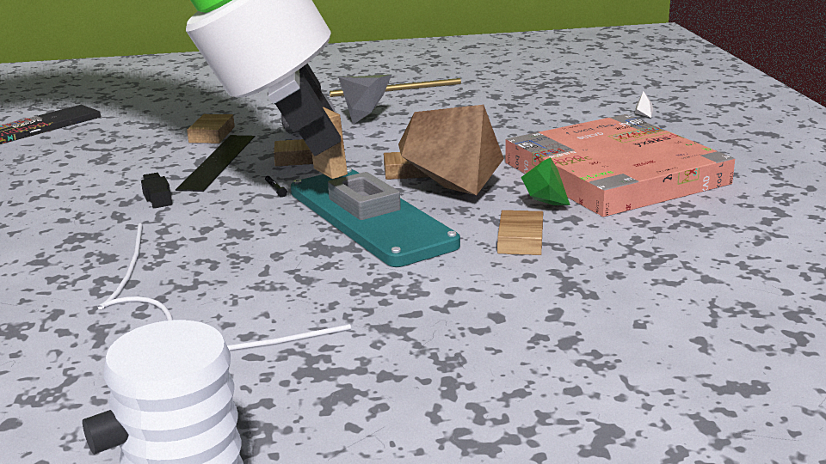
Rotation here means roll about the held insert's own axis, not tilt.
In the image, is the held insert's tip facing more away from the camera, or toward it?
Away
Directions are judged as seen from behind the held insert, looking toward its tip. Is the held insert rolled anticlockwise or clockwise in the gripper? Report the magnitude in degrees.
26° anticlockwise
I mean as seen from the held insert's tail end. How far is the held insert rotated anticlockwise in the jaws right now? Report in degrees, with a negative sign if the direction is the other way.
26
